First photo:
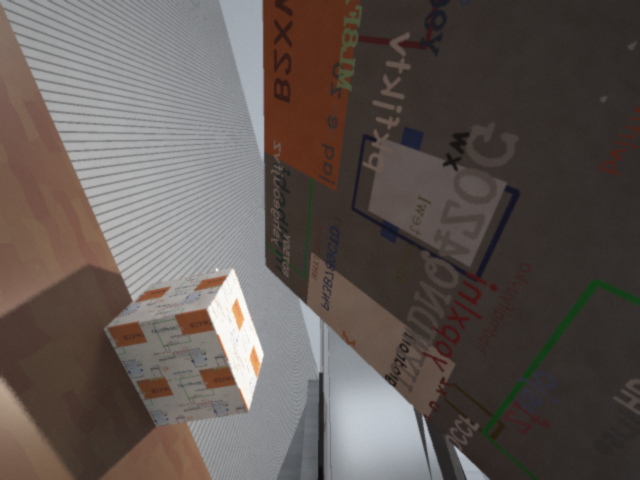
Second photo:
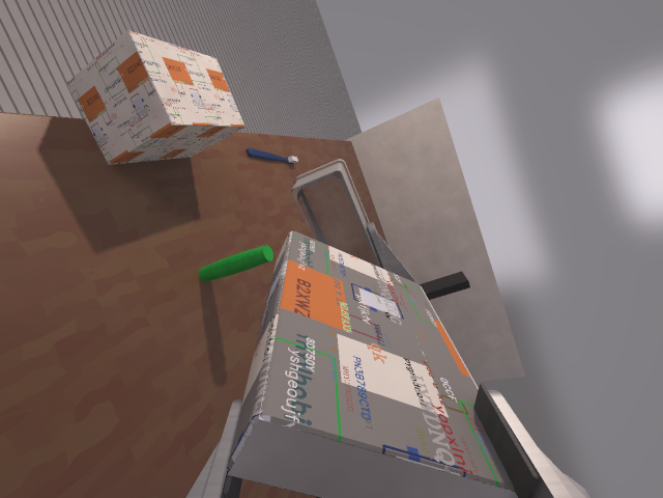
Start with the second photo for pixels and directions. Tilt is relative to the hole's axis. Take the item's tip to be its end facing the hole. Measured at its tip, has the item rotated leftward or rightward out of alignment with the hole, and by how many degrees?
Leftward, 6°
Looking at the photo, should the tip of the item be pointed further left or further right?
It should be pointed further right.
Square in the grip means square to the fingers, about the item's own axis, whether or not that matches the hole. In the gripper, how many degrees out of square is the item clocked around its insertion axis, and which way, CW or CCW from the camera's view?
26° CW
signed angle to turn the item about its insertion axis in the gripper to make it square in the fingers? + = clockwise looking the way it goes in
-26°
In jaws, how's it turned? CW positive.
+26°
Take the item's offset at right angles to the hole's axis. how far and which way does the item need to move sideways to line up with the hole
4.0 mm left
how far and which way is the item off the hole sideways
4.0 mm right
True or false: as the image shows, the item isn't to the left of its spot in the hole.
True
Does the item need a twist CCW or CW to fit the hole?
It needs a 41° twist CW.
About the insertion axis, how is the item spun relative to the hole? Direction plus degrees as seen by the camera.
CCW 41°
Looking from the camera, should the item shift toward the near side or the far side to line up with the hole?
Near side
